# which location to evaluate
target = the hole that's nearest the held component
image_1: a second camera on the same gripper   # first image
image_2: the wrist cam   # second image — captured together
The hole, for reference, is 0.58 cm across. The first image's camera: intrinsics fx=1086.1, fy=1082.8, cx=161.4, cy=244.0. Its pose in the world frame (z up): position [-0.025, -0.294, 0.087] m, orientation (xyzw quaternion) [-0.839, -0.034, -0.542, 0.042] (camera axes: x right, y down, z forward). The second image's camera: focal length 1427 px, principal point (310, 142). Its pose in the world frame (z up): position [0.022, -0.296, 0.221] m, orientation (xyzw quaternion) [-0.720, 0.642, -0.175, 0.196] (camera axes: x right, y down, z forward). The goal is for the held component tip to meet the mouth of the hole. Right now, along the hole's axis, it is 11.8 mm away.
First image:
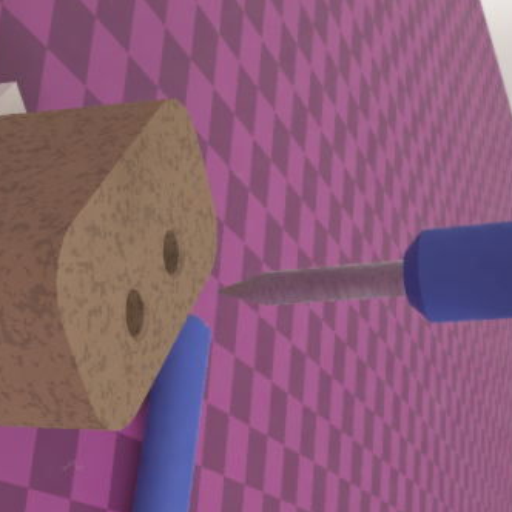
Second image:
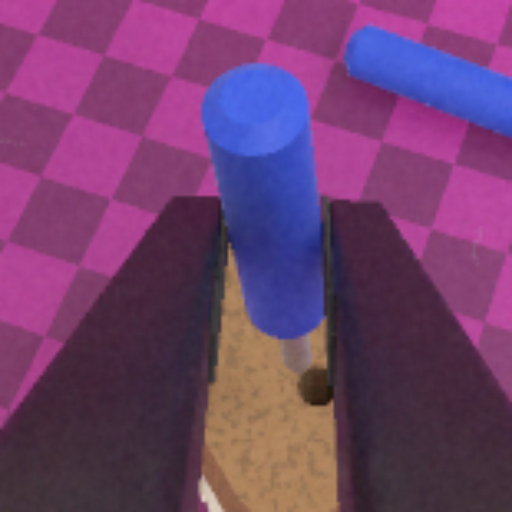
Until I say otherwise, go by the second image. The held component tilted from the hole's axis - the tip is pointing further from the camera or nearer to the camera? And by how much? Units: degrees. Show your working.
Tip at (299, 373)
50 mm back along its center line: (269, 193)
If it were straight, that would be at (296, 192)
The difference has a component of 0.6 px nearer to the camera
At about 8.63 px/mm, that's 0.6 / 8.63 = 0.1 mm
Its back end leans asin(0.1 / 50) = 0° that way
Answer: 0°
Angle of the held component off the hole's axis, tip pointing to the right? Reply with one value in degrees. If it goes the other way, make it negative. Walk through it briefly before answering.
Tip at (299, 373)
50 mm back along its center line: (269, 193)
If it were straight, that would be at (296, 192)
The difference has a component of 27.2 px to the left
At about 9.75 px/mm, that's 27.2 / 9.75 = 2.8 mm
Its back end leans asin(2.8 / 50) = 3° that way, so its tip points to the right
Answer: 3
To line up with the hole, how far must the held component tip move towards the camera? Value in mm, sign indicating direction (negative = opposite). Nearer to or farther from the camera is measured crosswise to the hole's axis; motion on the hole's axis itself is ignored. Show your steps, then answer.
The second image: tip at (299, 373), hole at (318, 385)
The first image: tip at (219, 292), hole at (138, 312)
Let g be the gap along the axis, d the offset away from the second image's camera, and s the offset to the right in the second image
s ≈ -2.5 mm
In the second image it looks 1.5 mm out along the axis: 0.36 g + 0.93 d + 0.02 s = 1.5
In the first image it looks 9.3 mm out along the axis: 0.9 g + 0.43 d + 0.03 s = 9.3
Solving: g = 11.8 mm, d = -2.9 mm
Answer: -2.9
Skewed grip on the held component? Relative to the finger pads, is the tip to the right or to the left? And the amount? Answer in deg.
5° right
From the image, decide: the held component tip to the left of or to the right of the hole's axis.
left
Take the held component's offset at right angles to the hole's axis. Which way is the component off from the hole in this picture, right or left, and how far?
Left, 2.5 mm
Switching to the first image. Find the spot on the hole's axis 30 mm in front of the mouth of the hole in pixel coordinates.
(384, 310)
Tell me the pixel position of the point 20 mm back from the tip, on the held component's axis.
(392, 278)
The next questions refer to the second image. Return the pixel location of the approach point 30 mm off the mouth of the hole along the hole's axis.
(319, 296)
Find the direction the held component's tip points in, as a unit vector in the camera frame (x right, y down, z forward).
[0.06, 0.50, 0.86]
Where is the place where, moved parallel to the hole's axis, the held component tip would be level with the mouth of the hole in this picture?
(300, 404)
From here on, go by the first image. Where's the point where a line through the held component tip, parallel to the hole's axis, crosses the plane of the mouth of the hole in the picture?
(127, 293)
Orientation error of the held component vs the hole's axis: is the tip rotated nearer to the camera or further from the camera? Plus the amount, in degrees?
0°
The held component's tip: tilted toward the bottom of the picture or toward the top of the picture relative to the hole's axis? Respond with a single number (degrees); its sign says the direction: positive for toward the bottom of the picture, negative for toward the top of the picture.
3
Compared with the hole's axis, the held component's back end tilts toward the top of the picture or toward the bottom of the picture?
up
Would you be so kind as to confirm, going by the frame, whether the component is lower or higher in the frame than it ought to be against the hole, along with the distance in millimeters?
Higher, 2.3 mm
